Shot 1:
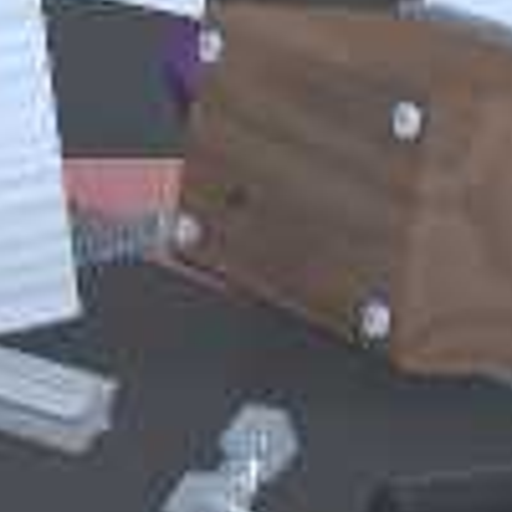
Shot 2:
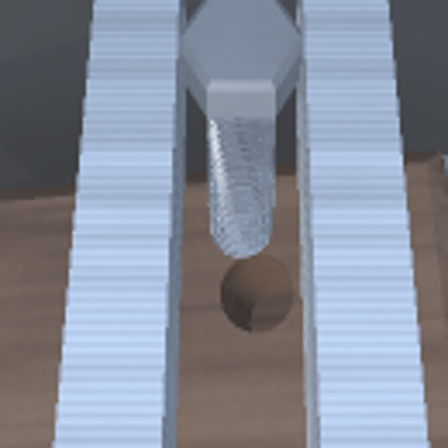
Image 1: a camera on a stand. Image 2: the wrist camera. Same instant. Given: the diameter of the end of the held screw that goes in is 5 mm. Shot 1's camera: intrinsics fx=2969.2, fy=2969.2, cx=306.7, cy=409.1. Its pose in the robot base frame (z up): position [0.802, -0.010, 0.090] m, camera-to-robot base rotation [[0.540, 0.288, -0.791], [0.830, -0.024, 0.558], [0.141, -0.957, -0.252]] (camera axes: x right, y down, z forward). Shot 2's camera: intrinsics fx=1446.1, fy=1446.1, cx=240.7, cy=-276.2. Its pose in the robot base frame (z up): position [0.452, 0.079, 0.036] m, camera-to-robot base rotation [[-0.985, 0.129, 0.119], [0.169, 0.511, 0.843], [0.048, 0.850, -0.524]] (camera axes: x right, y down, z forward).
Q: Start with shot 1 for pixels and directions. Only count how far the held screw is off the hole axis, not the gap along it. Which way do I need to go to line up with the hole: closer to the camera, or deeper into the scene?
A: Closer to the camera.
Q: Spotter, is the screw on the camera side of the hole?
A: No
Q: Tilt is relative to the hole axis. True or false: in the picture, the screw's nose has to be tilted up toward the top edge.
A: False
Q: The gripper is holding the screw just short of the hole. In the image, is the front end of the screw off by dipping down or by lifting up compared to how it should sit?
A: up
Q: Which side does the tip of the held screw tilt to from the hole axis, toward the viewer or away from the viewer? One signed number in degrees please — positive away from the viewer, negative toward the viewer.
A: -14
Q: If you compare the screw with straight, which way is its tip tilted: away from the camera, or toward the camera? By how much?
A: Toward the camera, 14 degrees
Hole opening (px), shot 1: (236, 212)
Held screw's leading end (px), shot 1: (160, 230)
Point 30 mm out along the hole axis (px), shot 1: (41, 209)
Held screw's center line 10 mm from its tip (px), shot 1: (89, 246)
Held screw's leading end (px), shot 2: (241, 229)
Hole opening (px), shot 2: (256, 292)
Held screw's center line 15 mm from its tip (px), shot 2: (241, 126)
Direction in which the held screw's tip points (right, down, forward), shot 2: [0.00, 0.73, 0.68]
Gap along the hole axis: 11 mm
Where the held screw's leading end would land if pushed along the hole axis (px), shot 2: (263, 257)
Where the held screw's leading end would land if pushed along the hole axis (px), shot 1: (231, 231)
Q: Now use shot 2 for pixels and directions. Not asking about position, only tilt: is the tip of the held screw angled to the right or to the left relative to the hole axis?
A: Left
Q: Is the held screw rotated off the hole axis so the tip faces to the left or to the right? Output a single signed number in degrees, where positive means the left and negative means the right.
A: +9
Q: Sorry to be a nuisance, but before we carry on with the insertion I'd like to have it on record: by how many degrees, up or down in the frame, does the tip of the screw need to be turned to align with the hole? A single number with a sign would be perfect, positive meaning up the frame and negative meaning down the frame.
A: +16°
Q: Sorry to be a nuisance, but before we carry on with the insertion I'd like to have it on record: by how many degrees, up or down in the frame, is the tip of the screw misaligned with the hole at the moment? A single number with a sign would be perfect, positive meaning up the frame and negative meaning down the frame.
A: -16°
